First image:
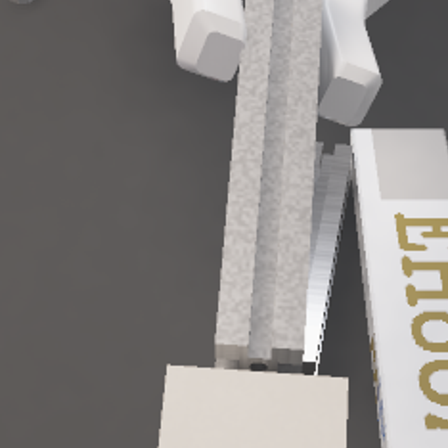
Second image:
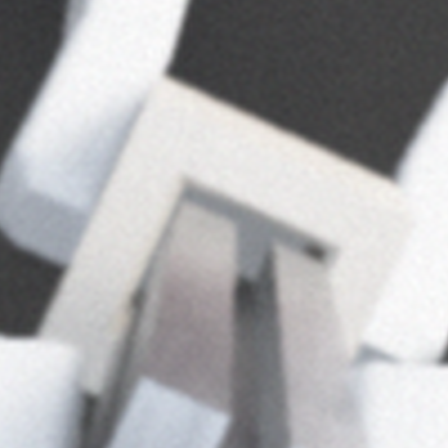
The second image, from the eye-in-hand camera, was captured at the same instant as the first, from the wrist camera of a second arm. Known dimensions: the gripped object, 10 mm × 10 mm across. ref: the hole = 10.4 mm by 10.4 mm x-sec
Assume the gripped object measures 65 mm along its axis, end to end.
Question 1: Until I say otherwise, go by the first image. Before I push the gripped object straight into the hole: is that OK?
Yes. It's lined up and straight, so slide it straight in.
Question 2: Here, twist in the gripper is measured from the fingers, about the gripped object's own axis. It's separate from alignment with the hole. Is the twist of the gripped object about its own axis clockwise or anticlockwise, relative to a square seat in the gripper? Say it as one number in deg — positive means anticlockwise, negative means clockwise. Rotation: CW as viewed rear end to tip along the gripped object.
-21
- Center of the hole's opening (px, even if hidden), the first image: [255, 409]
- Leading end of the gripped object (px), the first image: [258, 366]
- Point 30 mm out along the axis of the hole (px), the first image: [270, 190]
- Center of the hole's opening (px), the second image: [222, 291]
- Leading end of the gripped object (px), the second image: [221, 304]
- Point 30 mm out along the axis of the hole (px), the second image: [217, 369]
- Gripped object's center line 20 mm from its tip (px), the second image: [217, 356]
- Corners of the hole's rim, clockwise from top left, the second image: [183, 185], [328, 252], [260, 396], [115, 329]
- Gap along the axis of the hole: 5.4 mm
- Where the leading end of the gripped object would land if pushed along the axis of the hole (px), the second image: [221, 292]
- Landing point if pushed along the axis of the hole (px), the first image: [255, 409]
